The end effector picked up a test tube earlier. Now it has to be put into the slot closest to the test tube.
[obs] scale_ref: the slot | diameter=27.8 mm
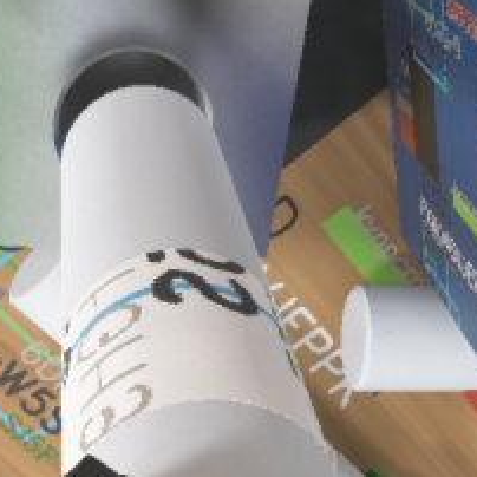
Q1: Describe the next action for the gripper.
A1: It's lined up and straight, so slide it straight in.
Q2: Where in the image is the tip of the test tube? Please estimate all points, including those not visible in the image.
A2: (140, 162)
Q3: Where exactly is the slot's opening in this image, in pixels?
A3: (132, 128)
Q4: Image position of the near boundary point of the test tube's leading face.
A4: (128, 93)
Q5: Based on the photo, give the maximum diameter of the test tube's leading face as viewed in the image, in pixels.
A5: 143
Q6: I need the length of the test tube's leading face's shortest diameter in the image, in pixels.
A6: 135
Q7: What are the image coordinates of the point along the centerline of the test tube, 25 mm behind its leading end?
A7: (150, 220)
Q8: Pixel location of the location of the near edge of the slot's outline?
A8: (119, 53)
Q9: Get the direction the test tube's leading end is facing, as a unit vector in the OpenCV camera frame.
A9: [0.00, -0.55, 0.83]
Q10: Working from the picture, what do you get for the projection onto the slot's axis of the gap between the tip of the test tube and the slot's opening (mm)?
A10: 18.5
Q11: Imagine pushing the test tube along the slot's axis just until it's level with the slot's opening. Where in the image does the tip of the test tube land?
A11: (134, 127)
